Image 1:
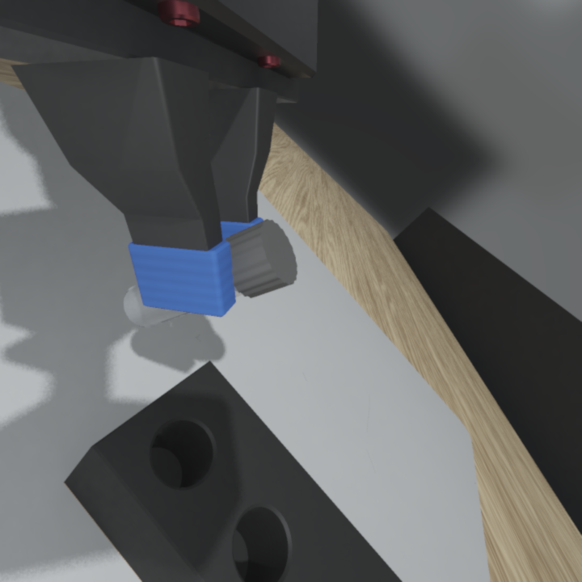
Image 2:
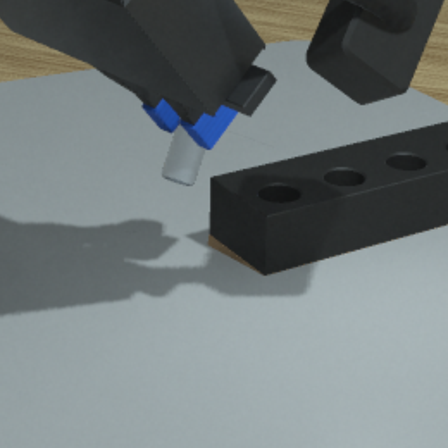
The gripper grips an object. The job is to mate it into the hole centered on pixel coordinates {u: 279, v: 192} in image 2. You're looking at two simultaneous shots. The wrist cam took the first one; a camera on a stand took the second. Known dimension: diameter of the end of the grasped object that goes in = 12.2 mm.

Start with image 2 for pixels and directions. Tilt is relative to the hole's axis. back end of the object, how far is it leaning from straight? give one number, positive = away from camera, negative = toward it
+19°
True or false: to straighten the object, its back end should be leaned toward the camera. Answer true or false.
true
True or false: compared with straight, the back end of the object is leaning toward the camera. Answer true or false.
false
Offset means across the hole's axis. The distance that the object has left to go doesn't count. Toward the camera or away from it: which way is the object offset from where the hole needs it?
Toward
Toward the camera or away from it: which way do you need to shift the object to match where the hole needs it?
Away
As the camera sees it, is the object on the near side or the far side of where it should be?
the near side
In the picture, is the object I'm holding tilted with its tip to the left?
Yes
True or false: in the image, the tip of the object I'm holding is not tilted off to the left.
False
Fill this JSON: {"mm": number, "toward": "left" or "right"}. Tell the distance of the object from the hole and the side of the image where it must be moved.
{"mm": 37, "toward": "right"}
